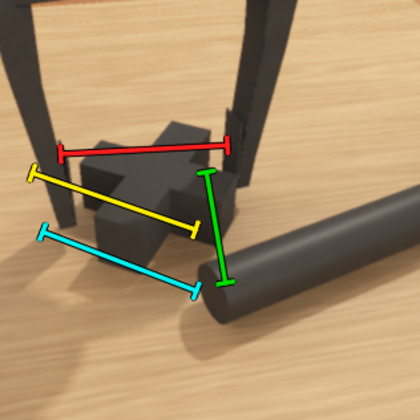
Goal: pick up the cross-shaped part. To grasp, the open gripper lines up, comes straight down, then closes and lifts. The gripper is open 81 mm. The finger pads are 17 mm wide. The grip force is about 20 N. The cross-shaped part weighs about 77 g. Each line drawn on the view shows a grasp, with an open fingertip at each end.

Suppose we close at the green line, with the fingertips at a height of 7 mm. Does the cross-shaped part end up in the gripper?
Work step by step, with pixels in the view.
Open fingertips: (206, 172) and (225, 282)
Way in: a finger hits the cross-shaped part at (191, 138).
Answer: No.
